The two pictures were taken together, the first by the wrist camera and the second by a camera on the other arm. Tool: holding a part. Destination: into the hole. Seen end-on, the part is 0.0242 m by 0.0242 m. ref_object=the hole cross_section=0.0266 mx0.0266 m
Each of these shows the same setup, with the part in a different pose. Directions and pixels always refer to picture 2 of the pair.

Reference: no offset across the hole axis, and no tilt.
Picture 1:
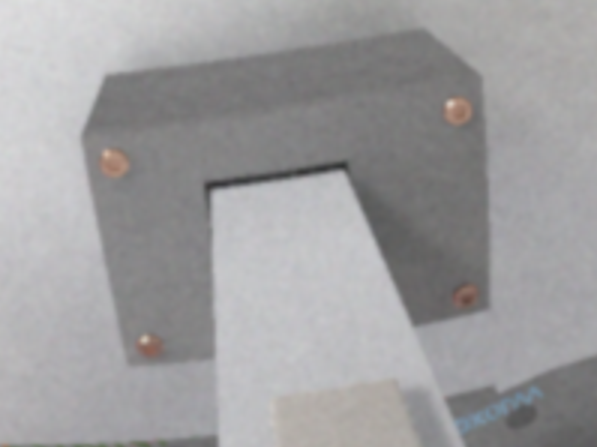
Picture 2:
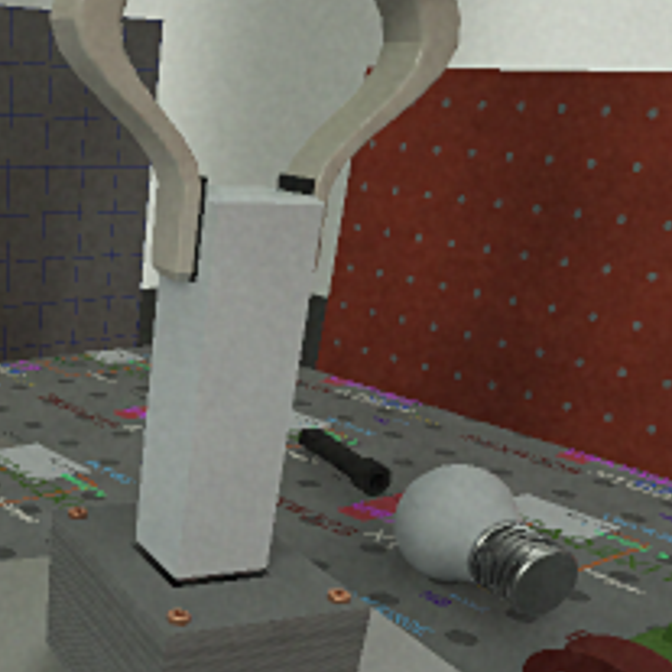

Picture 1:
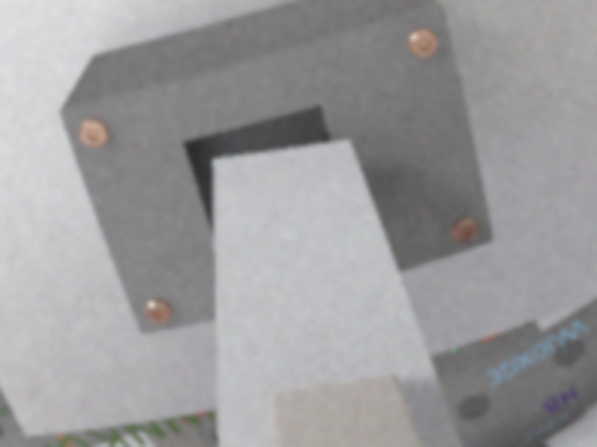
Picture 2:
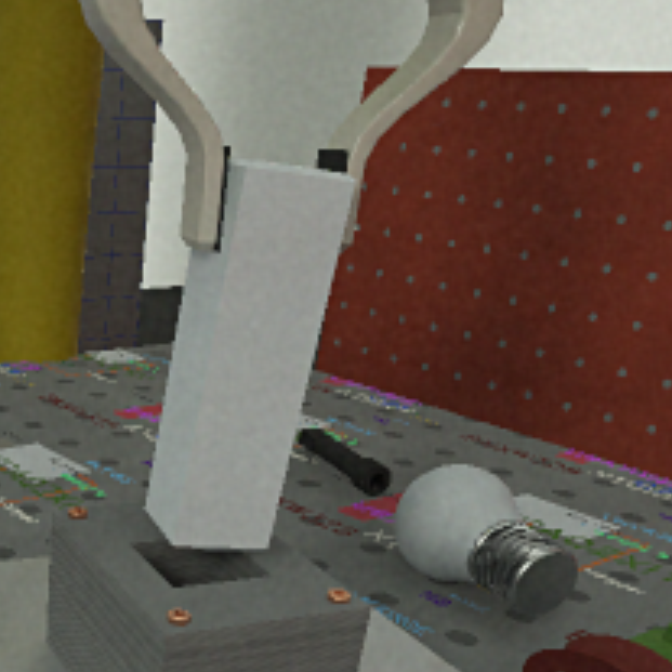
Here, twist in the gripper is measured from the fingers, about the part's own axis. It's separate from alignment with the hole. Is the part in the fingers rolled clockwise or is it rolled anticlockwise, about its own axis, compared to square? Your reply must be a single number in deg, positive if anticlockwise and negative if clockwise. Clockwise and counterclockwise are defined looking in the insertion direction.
0
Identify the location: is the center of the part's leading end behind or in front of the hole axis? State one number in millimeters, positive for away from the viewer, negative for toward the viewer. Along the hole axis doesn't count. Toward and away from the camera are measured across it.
3.3
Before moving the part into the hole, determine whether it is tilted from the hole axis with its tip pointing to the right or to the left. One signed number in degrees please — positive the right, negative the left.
-4
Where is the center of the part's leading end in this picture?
(203, 532)
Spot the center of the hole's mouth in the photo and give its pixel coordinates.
(198, 559)
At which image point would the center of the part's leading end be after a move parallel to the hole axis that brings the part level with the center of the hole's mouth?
(200, 554)

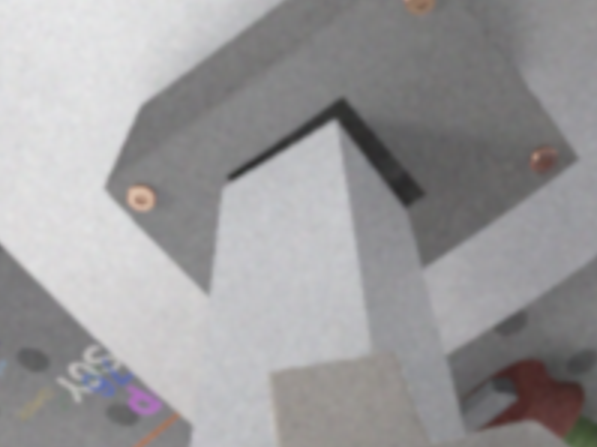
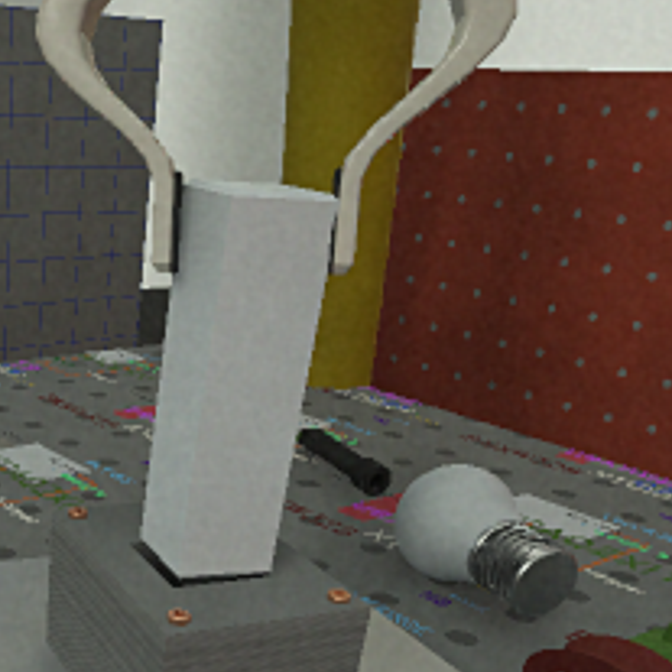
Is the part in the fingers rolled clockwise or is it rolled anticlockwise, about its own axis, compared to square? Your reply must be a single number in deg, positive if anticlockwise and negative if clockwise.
28
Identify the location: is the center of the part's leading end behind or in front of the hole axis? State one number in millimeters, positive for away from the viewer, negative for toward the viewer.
-2.4
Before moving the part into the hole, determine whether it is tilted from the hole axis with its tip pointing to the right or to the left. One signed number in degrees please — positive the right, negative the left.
-2
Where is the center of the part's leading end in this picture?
(203, 557)
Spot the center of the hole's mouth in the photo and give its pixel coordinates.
(198, 559)
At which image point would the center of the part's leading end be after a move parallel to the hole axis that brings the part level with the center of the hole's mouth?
(202, 563)

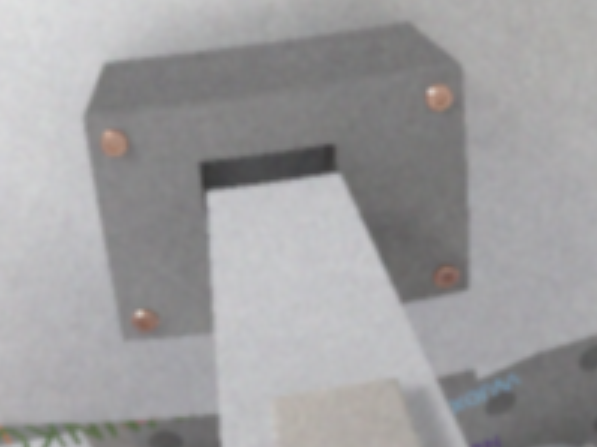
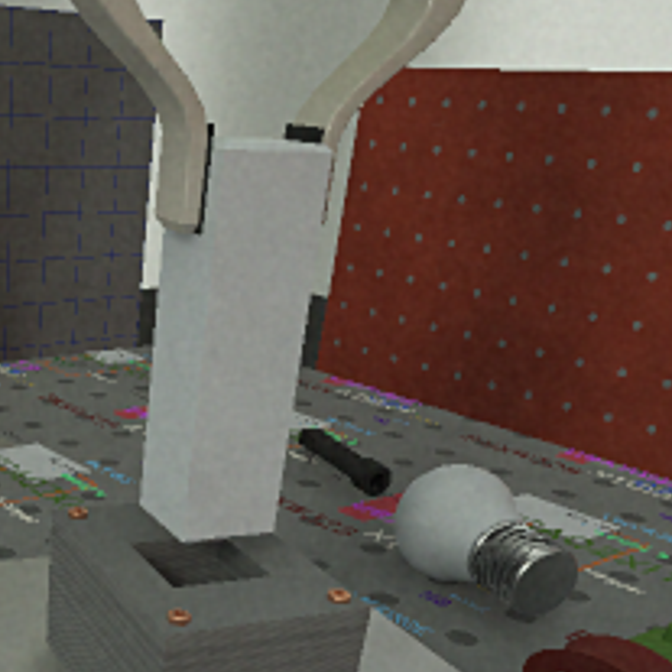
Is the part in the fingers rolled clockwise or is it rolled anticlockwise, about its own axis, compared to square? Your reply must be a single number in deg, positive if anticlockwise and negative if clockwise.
-1
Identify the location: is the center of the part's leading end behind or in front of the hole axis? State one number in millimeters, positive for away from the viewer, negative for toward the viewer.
0.2
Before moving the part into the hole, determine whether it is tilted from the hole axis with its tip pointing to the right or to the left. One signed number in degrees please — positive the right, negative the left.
0
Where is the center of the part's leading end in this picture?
(204, 522)
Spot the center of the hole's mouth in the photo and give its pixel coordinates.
(198, 559)
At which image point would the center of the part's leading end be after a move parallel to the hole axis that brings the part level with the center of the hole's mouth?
(199, 559)
